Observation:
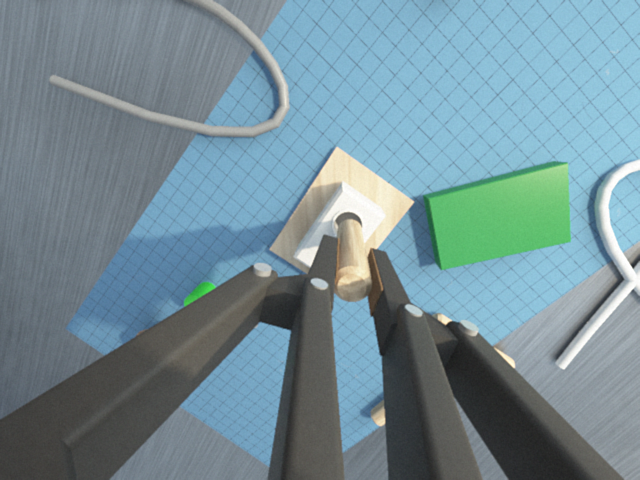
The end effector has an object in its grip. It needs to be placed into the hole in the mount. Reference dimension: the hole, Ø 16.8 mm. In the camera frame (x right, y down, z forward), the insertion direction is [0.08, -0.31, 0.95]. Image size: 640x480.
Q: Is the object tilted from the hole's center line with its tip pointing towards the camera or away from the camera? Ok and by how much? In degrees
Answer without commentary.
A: away, 0.5 deg
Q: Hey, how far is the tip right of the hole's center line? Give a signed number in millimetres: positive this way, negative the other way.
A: 1
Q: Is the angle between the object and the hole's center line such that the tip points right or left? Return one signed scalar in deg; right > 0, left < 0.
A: 0.4
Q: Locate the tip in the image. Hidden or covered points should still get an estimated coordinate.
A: [349, 230]
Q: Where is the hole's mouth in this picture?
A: [348, 225]
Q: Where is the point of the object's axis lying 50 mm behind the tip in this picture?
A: [350, 263]
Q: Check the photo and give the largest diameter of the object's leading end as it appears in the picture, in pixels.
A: 17 px
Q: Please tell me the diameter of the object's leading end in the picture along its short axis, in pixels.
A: 16 px
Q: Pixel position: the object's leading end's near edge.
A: [349, 221]
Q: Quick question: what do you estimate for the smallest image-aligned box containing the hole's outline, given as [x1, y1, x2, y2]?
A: [333, 211, 362, 239]
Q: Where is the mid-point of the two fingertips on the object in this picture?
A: [351, 253]
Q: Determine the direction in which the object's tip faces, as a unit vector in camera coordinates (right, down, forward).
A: [0.08, -0.31, 0.95]
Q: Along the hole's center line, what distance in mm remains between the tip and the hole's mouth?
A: 4 mm
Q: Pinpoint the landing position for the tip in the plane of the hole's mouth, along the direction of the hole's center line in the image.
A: [349, 228]
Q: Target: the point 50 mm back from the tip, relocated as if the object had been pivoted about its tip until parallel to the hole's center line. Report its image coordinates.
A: [351, 264]
